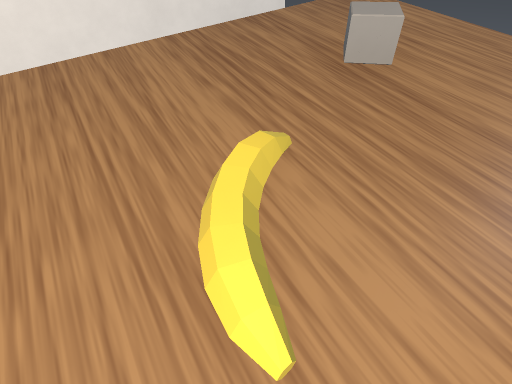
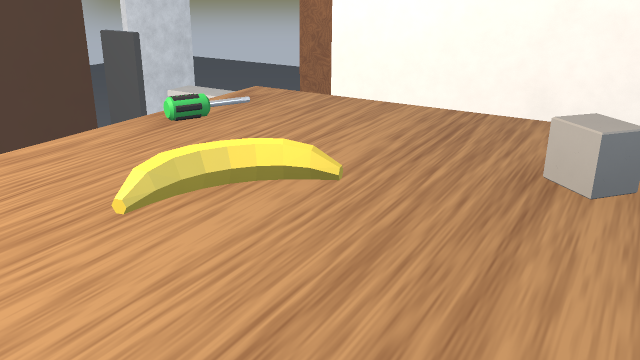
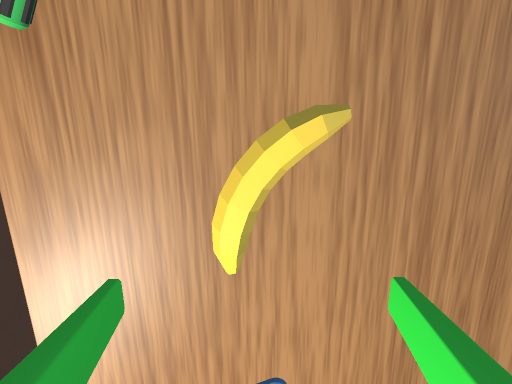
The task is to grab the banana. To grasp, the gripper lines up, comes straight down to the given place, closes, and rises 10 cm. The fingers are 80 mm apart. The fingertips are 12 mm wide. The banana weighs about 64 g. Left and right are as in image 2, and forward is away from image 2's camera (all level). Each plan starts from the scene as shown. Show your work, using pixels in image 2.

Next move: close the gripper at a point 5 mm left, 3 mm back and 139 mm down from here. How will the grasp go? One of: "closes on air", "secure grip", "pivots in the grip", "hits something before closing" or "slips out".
Open fingertips: [175, 149] and [269, 168]
Their height above the table: 16 mm
Way in: clear.
The fingers overlap it by 10 mm from their tips.
They meet a corner or a slope.
That's too steep for friction to hold.
Answer: slips out

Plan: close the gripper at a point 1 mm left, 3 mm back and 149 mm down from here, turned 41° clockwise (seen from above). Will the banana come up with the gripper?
Open fingertips: [217, 156] and [239, 194]
Their height above the table: 6 mm
Way in: clear.
The fingers overlap it by 20 mm from their tips.
Width at the pads: 30 mm
Once gripped, the pads press on it about 5° from head-on.
Weight: about 64 g
Center of mass: [227, 166], 7 mm horizontally from the middle of where it's gripped
The pads can hold that.
Answer: Yes.

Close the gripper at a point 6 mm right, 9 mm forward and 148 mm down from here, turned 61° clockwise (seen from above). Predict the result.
Open fingertips: [230, 185] and [248, 148]
Their height above the table: 7 mm
Way in: clear.
The fingers overlap it by 19 mm from their tips.
Width at the pads: 36 mm
Once gripped, the pads press on it about 5° from head-on.
Weight: about 64 g
Center of mass: [227, 166], 9 mm horizontally from the middle of where it's gripped
The pads can hold that.
Answer: It's held firmly, and lifts cleanly.
